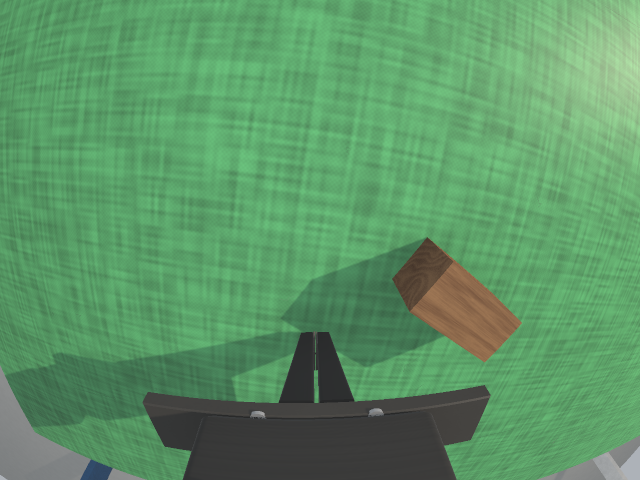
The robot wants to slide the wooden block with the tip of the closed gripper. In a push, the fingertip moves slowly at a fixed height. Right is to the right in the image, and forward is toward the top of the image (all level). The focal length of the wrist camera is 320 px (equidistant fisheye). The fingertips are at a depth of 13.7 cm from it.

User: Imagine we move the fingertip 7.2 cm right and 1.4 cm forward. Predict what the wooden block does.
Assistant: It slides, and turns counterclockwise by about 30° (seen from above).

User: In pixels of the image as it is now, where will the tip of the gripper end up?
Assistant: [471, 306]

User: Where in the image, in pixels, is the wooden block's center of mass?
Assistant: [458, 301]

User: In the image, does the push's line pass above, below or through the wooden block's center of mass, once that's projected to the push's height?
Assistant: Below it

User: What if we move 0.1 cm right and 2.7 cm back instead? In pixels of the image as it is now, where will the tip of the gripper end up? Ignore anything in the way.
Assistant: [317, 383]

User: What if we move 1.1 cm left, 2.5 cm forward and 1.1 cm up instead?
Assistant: [285, 305]

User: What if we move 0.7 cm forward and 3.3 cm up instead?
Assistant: [316, 380]

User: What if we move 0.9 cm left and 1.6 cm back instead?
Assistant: [295, 366]

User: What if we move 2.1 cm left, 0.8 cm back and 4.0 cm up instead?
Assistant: [257, 421]
